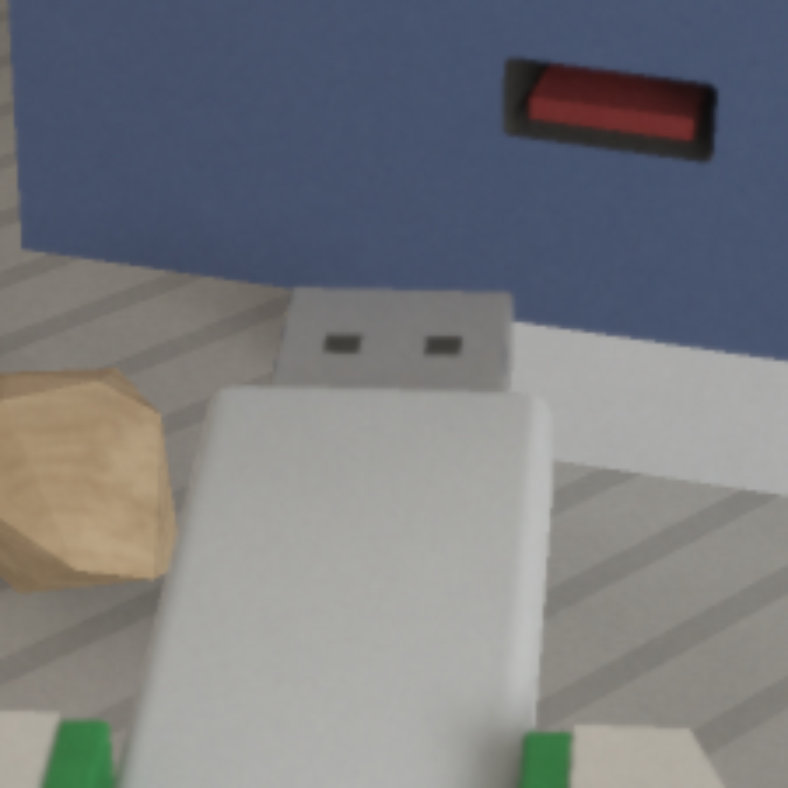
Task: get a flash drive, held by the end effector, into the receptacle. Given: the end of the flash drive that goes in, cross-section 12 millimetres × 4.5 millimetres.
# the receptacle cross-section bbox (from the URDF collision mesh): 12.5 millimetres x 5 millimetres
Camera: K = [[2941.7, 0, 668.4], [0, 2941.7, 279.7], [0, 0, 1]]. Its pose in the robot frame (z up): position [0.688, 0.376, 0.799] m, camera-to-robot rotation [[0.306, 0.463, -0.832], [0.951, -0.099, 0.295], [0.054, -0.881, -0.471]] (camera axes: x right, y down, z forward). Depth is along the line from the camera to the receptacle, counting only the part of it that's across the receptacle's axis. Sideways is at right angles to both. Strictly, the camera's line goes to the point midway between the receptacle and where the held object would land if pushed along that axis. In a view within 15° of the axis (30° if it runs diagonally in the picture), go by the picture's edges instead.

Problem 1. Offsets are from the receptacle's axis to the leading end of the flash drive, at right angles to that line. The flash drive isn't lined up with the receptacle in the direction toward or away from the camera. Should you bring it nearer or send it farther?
Nearer

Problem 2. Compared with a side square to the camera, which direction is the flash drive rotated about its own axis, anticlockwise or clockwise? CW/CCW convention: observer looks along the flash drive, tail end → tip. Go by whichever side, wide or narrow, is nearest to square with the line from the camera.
Anticlockwise

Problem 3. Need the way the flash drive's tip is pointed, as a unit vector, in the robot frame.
[-0.95, 0.31, 0.06]

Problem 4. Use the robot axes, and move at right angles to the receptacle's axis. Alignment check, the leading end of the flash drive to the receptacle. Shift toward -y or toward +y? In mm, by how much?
+y, 6.7 mm

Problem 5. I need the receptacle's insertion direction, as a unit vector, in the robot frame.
[-0.87, 0.49, 0.00]

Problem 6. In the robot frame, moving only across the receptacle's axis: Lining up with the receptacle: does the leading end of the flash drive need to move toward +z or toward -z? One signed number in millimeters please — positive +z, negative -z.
+7.0

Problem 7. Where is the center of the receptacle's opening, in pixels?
[608, 110]

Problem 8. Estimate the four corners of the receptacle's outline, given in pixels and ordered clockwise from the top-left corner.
[504, 55], [718, 84], [713, 164], [501, 135]

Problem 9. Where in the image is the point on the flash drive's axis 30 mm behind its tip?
[346, 675]

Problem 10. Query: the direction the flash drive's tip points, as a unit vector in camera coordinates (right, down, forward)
[0.01, -0.52, 0.85]

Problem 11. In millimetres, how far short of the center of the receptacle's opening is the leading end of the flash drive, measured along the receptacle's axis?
15.4 mm

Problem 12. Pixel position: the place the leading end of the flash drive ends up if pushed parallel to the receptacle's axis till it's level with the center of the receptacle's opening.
[475, 201]

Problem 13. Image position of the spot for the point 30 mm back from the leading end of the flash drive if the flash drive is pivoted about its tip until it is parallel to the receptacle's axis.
[220, 629]

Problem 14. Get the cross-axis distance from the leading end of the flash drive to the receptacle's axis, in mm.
10.5 mm
